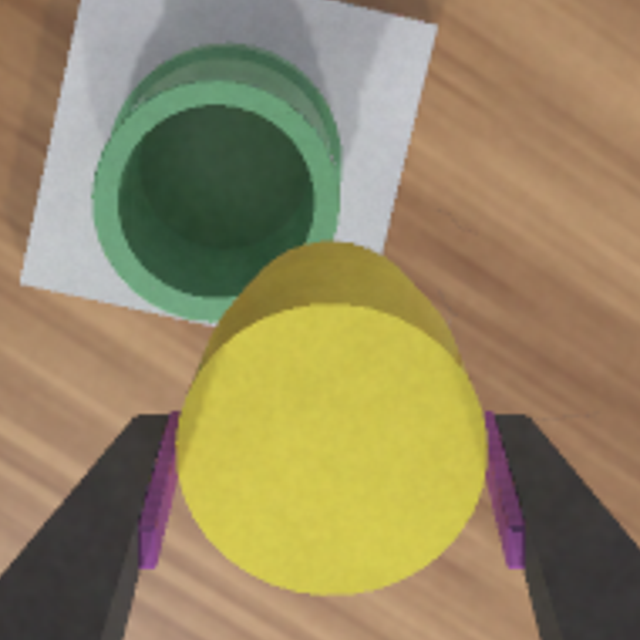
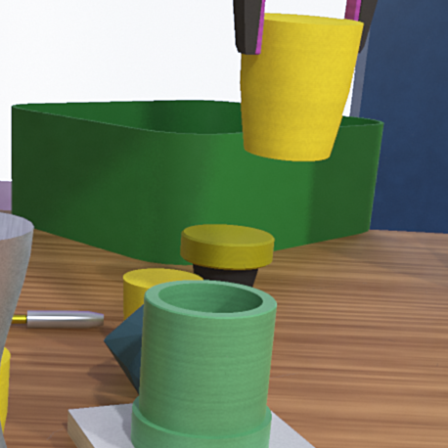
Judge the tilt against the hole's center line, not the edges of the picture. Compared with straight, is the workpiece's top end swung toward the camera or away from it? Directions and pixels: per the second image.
The top end is swung toward the camera.
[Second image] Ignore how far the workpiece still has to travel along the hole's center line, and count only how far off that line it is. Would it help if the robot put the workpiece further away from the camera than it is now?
No
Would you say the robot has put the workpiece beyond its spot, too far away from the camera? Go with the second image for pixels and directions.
Yes
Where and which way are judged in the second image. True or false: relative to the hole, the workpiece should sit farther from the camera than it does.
False
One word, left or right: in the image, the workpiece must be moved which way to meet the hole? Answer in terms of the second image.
left
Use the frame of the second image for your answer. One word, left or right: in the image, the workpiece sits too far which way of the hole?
right
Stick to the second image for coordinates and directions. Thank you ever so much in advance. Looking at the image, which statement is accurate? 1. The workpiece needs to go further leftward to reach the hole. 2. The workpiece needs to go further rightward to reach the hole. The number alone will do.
1
